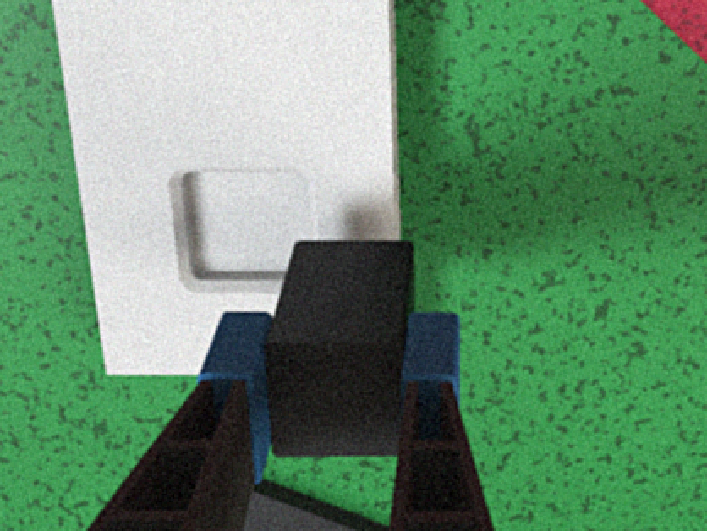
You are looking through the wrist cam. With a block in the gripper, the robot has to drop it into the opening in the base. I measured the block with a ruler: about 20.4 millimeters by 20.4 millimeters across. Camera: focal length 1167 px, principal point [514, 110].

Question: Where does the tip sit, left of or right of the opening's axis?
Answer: right
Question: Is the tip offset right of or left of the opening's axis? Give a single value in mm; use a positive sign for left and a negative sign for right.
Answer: -21
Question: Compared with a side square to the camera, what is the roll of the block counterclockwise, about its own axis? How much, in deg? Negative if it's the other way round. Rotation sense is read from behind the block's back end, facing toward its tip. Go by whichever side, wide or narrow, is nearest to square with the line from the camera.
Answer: 11
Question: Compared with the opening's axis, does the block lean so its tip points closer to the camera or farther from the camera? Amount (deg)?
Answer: farther, 1°
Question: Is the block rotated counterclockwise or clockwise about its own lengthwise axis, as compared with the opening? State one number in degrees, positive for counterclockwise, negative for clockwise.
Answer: 0
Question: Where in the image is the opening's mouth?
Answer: [246, 232]
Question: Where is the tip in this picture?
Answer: [356, 291]
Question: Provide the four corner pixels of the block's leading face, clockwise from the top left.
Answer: [293, 239], [414, 239], [416, 341], [299, 342]
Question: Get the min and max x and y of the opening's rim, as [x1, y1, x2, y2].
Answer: [177, 176, 311, 285]
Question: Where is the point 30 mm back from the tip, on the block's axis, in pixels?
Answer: [337, 396]
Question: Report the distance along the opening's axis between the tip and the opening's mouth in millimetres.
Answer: 11 mm
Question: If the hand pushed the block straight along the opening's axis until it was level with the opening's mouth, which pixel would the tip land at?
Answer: [362, 260]
